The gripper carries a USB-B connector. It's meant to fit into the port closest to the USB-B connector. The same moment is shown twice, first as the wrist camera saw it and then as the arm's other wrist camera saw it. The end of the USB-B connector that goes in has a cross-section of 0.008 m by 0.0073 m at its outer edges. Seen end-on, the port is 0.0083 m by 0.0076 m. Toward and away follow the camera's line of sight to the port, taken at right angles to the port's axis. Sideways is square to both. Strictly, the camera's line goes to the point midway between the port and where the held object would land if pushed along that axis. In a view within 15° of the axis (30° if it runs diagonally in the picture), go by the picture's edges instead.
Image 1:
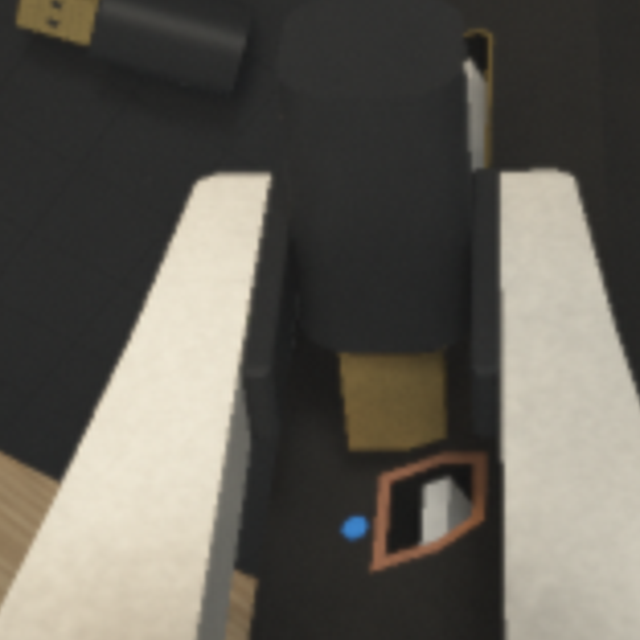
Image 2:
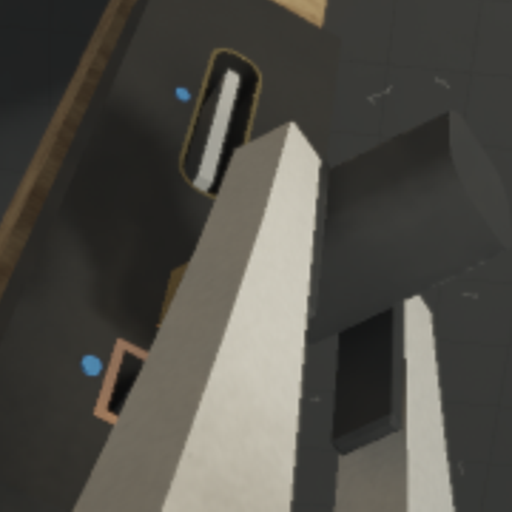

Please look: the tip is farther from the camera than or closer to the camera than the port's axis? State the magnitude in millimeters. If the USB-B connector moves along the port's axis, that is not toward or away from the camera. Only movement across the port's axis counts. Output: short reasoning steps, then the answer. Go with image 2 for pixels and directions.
Image 2: tip at [183, 322], port at [148, 395]
Image 1: tip at [399, 415], port at [430, 504]
Let g be the gap along the axis, d the offset away from image 2's camera, and s the offset to the right in image 2
s ≈ -1.5 mm
In image 2 it looks 7.3 mm out along the axis: 0.74 g + 0.67 d = 7.3
In image 1 it looks 2.6 mm across the axis (right is positive): 0.72 d + 0.7 s = 2.6
Solving: g = 5.3 mm, d = 5.1 mm
So: 5.1 mm farther
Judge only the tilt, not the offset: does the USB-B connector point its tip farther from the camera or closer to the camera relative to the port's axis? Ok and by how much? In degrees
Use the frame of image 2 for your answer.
8 degrees closer
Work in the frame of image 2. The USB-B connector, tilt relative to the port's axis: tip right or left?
Left
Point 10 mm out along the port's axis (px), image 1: [363, 423]
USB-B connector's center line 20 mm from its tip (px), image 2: [350, 241]
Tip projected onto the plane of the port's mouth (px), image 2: [158, 356]
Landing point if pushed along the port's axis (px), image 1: [432, 456]
